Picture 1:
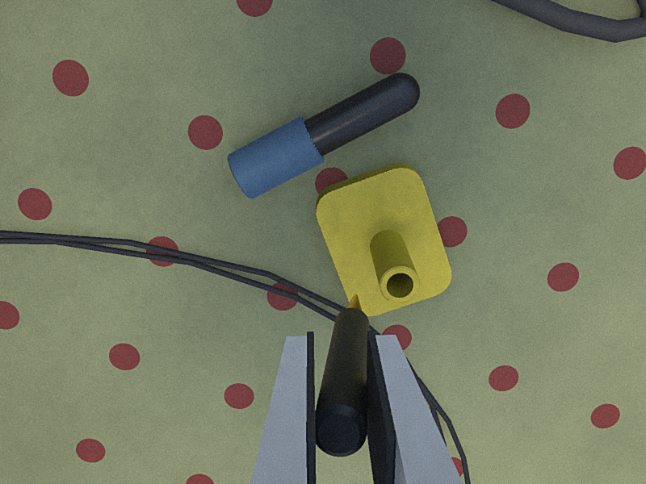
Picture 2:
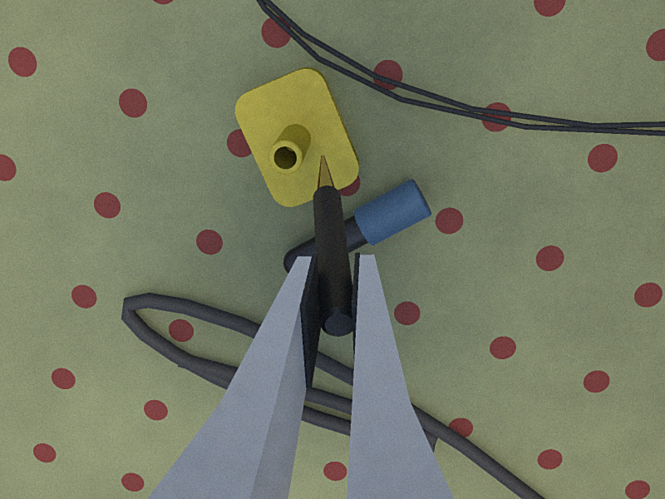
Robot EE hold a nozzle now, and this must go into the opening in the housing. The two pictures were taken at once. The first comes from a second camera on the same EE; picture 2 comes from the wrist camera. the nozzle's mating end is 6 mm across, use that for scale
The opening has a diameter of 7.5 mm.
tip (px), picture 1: [355, 296]
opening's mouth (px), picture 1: [400, 285]
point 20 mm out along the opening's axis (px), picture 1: [410, 318]
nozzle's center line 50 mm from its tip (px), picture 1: [348, 354]
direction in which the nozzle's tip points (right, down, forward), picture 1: [0.08, -0.14, 0.99]
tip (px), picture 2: [322, 156]
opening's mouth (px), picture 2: [285, 157]
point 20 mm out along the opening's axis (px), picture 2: [276, 172]
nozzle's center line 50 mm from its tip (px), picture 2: [330, 238]
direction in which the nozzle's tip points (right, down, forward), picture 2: [-0.05, -0.53, 0.85]
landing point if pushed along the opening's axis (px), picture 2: [323, 153]
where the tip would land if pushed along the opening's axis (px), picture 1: [354, 289]
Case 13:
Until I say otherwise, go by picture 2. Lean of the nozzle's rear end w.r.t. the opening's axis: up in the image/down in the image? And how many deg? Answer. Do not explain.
down, 11.3°
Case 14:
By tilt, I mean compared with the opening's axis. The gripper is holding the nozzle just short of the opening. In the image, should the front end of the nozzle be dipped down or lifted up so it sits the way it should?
down
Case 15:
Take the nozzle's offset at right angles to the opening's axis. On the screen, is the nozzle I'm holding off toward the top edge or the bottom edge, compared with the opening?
top
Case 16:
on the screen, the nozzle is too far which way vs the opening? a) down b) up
b
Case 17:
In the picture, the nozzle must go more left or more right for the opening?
More left
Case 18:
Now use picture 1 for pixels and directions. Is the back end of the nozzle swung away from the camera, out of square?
No
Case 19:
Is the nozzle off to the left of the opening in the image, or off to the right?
It's off to the left.
